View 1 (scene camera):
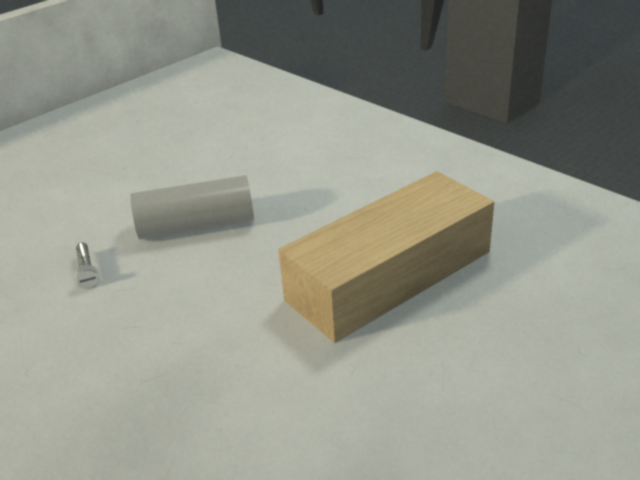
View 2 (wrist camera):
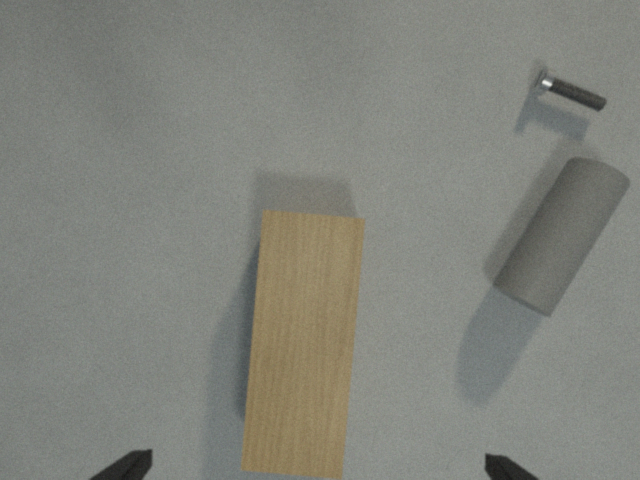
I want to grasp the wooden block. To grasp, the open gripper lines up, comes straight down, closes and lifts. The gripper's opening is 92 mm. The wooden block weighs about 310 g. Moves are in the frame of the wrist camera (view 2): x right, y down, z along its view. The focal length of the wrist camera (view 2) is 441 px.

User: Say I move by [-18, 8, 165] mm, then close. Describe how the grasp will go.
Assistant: It's held firmly, and lifts cleanly.

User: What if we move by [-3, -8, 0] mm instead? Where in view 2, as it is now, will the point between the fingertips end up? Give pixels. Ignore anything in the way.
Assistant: [307, 428]
